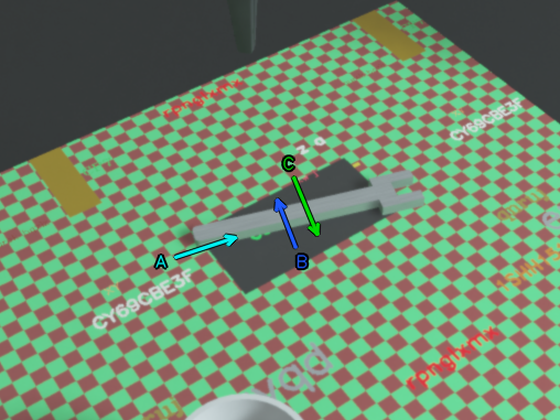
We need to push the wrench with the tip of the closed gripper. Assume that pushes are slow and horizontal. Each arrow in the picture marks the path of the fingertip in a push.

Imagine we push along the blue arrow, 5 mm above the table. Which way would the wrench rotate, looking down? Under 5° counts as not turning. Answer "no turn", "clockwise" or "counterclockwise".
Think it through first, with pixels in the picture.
The push goes from (295, 247) to (277, 200).
In the picture, it goes mostly up.
The center of mass is at (318, 209).
The push's line passes left of the center of mass.
Pushing up, left of the center of mass, turns it clockwise.
Answer: clockwise
